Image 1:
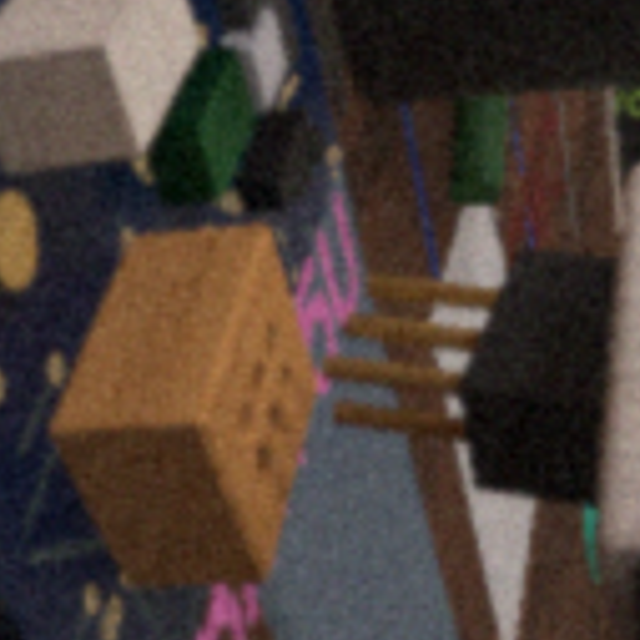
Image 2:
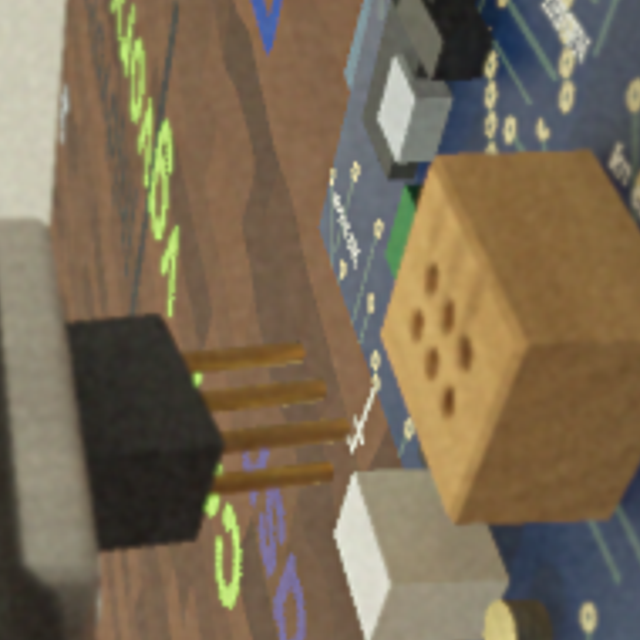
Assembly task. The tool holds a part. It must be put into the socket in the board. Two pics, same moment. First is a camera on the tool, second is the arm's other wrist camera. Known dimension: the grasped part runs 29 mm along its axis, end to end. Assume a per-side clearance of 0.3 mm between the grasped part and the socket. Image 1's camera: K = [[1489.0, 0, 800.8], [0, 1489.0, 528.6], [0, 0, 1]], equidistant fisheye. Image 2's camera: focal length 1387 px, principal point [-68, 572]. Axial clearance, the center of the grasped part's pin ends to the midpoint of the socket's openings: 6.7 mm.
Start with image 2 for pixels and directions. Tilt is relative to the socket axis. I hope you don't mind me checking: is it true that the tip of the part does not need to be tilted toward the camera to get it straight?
No
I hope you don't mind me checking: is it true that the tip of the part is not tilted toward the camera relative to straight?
Yes
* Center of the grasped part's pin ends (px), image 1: [353, 347]
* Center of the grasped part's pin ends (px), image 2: [313, 411]
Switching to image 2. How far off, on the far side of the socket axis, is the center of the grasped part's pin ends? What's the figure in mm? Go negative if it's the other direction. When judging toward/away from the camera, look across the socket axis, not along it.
2.4
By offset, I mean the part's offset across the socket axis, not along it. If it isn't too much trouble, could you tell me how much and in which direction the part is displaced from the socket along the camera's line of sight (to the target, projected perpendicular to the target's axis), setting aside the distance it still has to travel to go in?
2.4 mm away from the camera
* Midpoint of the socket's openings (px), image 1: [268, 400]
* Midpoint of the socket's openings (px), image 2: [439, 339]
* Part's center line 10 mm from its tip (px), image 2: [158, 428]
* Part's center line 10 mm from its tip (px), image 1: [519, 369]
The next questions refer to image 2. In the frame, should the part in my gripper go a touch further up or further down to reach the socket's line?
up
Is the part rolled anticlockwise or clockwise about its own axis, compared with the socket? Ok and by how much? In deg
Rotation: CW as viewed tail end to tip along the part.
0 degrees
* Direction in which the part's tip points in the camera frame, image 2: [0.98, -0.12, 0.18]
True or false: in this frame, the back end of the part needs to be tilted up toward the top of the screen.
True
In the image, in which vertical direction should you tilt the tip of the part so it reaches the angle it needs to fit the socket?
Down
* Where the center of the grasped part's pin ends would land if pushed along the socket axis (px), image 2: [423, 407]
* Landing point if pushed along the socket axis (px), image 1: [244, 354]
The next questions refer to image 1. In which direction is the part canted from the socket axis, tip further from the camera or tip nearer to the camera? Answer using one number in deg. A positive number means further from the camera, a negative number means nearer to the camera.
5
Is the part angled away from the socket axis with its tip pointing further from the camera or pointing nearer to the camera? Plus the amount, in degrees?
5 degrees further
